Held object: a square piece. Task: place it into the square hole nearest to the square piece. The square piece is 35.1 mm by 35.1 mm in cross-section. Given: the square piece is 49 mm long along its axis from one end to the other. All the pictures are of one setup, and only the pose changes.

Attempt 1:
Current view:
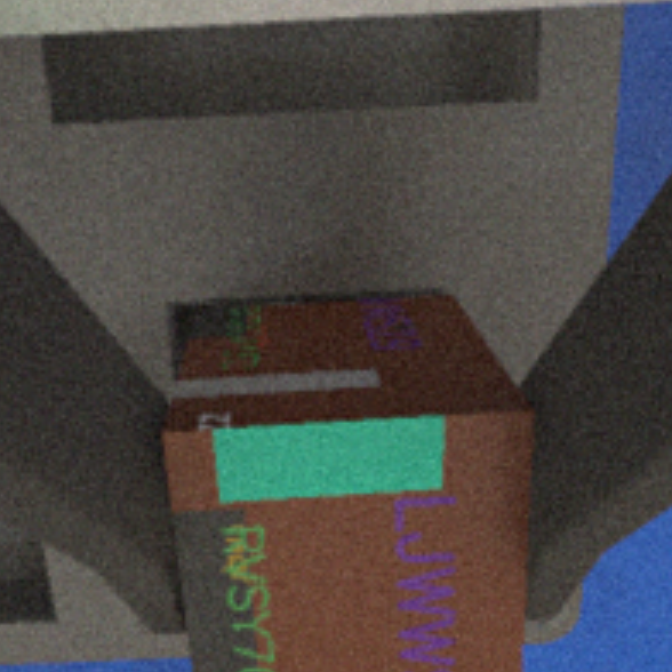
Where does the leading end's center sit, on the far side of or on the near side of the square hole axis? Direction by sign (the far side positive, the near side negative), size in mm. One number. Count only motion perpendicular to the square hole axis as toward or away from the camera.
-0.8
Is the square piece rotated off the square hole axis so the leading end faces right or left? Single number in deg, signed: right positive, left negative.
-2.7
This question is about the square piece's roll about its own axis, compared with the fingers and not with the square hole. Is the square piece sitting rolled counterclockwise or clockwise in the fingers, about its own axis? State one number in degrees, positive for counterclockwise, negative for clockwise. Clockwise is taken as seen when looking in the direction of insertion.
0.0
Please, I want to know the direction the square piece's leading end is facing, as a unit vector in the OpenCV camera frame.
[-0.04, -0.44, 0.90]
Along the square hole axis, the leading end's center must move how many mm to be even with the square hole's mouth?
1.0 mm

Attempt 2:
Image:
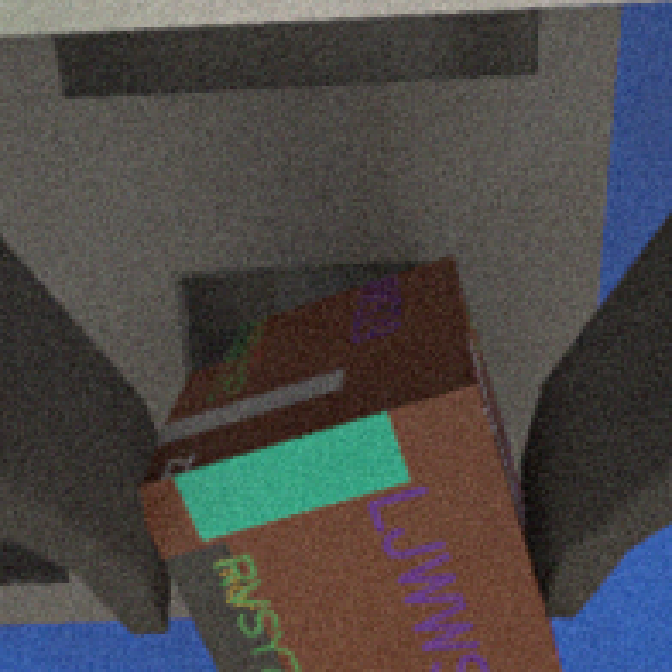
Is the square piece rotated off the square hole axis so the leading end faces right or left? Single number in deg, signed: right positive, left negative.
+3.7
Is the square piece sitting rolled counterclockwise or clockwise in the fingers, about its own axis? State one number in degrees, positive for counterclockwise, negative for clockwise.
+16.8
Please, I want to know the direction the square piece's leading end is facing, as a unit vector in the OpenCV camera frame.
[0.06, -0.49, 0.87]
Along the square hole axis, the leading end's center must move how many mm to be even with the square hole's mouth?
7.5 mm

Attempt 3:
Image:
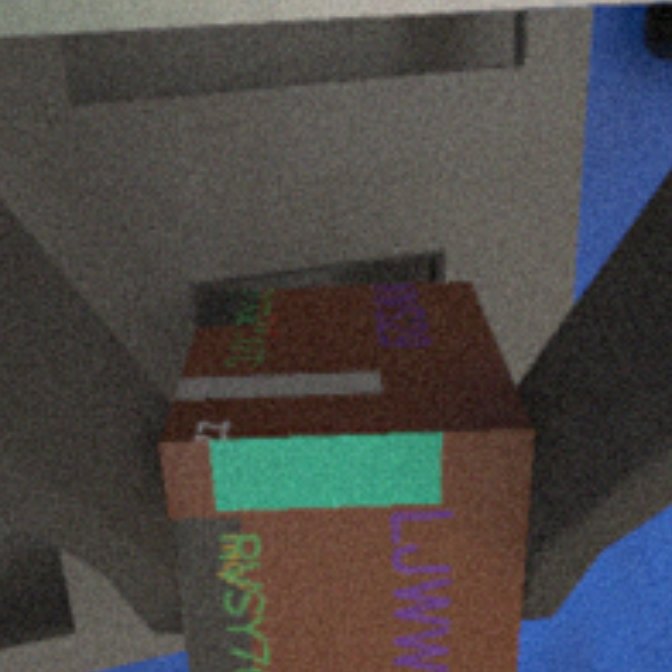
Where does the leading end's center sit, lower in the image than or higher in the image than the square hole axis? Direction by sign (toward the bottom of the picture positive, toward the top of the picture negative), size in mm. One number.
-0.3
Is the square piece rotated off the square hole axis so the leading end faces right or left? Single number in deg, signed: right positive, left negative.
+19.5
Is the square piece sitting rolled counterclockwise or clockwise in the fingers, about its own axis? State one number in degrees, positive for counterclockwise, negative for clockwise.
-0.6
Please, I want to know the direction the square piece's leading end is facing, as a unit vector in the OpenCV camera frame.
[0.00, -0.51, 0.86]
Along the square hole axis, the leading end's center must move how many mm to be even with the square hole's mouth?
6.5 mm

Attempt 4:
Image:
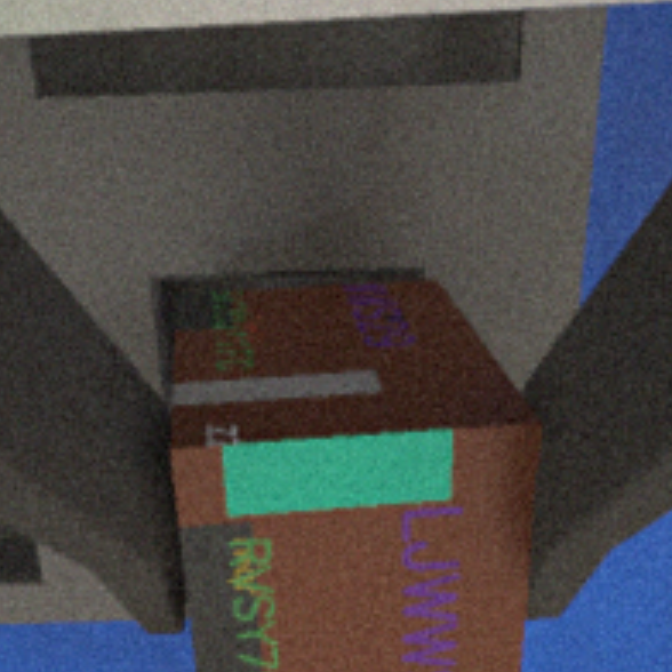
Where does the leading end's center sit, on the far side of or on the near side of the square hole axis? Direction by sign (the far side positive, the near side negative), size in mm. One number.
-1.3
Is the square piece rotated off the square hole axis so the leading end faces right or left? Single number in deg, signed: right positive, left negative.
-6.3
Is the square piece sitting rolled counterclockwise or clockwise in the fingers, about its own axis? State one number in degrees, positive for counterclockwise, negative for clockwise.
-1.2
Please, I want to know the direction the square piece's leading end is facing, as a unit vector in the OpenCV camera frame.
[-0.11, -0.50, 0.86]
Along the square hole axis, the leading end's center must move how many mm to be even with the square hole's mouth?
5.8 mm

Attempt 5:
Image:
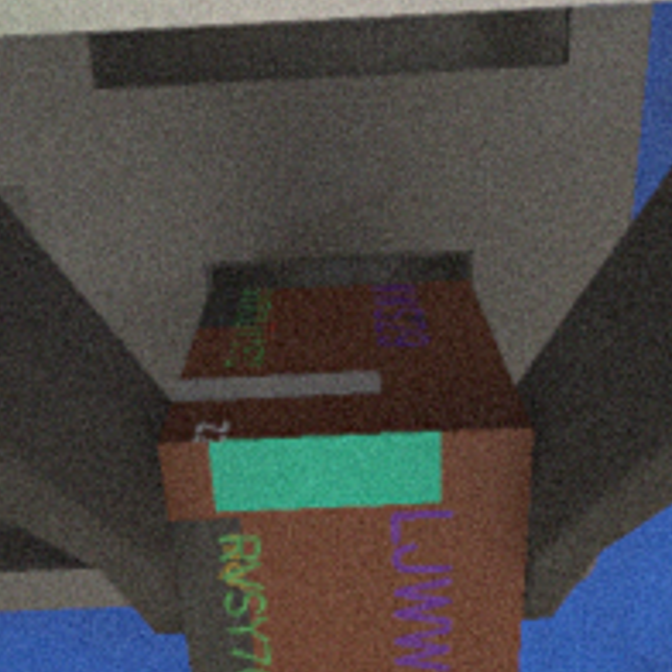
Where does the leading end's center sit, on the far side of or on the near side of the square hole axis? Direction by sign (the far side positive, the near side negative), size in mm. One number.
0.0
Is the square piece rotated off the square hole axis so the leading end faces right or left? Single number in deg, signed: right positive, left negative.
0.0
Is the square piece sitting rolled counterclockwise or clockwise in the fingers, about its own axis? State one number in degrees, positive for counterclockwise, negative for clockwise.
0.0
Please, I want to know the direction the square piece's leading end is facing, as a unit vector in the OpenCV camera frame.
[0.00, -0.51, 0.86]
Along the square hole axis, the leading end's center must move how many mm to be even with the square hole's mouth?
9.5 mm

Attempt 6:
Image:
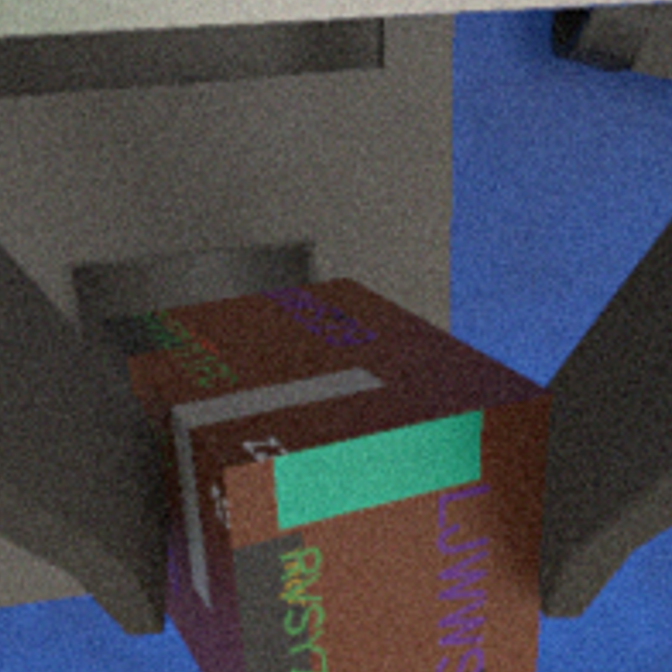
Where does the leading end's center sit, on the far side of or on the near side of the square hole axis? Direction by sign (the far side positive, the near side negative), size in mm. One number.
-0.5
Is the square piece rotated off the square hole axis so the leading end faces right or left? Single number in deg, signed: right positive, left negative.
-12.6
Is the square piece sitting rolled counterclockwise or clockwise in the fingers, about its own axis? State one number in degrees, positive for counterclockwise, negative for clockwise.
0.0
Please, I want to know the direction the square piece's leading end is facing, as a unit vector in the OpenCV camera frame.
[-0.41, -0.45, 0.80]
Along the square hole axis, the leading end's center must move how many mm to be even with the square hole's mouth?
24.4 mm

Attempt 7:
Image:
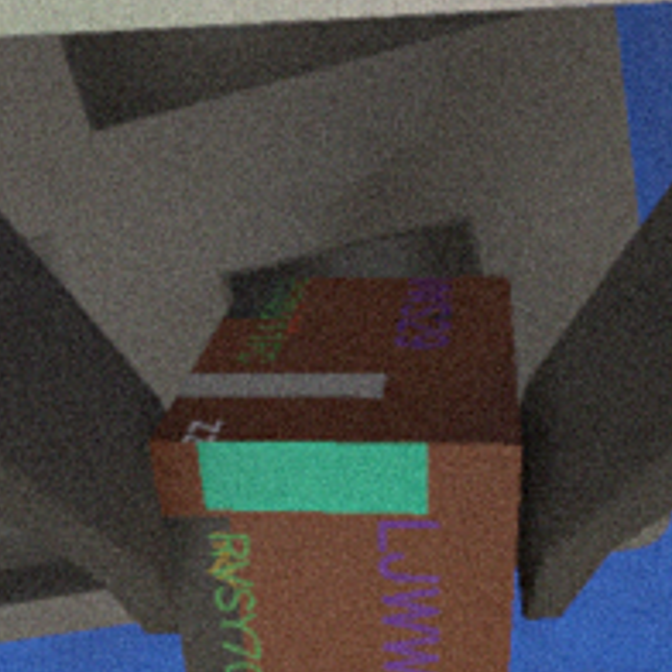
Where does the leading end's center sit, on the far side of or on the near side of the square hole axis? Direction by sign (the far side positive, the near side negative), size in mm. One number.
-0.8
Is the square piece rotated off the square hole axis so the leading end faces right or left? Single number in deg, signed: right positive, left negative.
-1.1
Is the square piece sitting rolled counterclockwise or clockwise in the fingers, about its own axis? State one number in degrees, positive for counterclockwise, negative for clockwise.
+0.3
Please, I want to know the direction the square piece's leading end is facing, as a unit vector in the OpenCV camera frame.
[0.13, -0.53, 0.84]
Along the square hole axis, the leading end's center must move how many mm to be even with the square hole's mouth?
13.0 mm

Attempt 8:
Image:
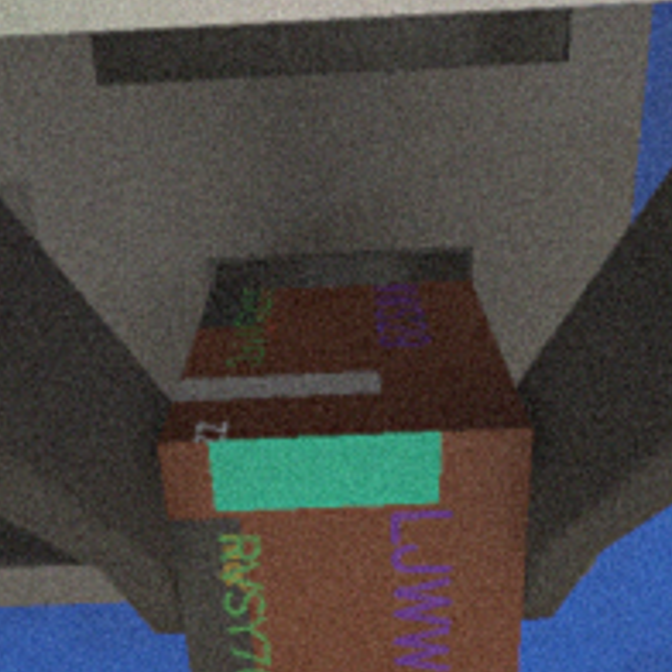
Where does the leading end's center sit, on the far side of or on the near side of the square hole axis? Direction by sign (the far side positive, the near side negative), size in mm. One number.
+0.3
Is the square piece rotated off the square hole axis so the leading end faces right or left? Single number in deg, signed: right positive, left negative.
+0.1
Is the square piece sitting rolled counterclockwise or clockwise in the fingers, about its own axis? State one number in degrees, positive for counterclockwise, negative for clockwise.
0.0
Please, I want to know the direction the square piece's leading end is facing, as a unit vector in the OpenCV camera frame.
[0.00, -0.51, 0.86]
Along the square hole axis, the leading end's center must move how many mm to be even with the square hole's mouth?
10.3 mm
